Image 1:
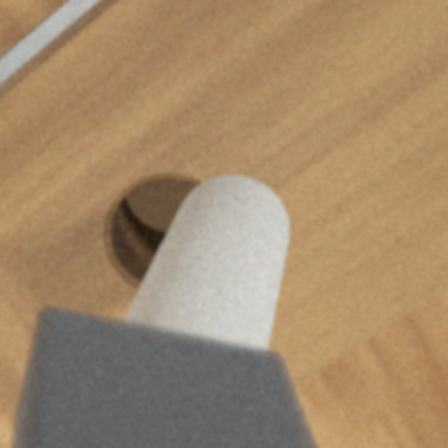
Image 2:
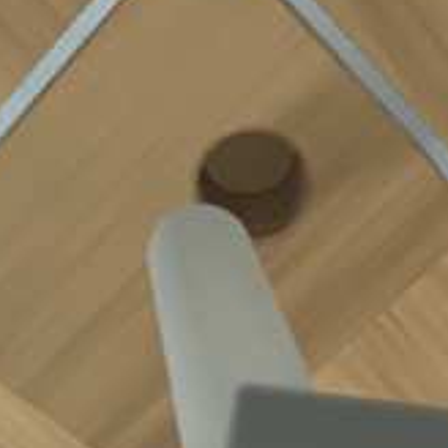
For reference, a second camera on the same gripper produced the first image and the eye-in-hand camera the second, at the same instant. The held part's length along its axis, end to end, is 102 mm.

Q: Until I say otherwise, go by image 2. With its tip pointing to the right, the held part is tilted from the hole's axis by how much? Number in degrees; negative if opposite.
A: -7

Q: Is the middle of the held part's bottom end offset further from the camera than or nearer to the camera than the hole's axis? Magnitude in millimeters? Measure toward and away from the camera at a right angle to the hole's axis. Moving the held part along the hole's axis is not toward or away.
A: Further, 5.8 mm

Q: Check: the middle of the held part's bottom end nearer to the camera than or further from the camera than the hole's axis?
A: Further

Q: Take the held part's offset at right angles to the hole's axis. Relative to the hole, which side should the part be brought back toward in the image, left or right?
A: Right
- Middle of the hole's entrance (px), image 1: (168, 236)
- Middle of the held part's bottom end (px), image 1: (232, 230)
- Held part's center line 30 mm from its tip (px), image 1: (202, 318)
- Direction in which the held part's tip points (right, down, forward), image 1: [0.20, -0.42, 0.89]
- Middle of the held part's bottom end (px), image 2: (200, 254)
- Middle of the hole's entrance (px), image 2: (252, 188)
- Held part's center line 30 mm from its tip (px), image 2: (228, 346)
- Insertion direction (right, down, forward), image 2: [-0.09, -0.51, 0.86]
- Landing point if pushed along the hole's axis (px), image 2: (200, 227)
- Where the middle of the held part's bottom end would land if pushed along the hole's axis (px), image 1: (231, 202)

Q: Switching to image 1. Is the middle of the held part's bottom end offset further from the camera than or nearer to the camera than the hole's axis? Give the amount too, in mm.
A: Nearer, 5.3 mm

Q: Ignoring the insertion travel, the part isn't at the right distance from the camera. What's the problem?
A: It's too close to the camera.
